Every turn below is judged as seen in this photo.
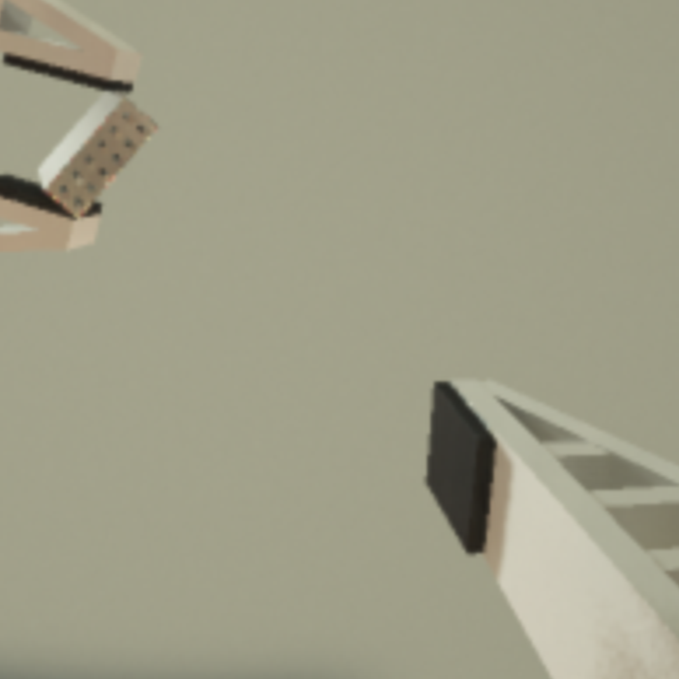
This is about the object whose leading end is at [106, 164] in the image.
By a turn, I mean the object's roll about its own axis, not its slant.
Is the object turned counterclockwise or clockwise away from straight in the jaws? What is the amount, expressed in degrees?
clockwise, 27°

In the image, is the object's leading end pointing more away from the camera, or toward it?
toward
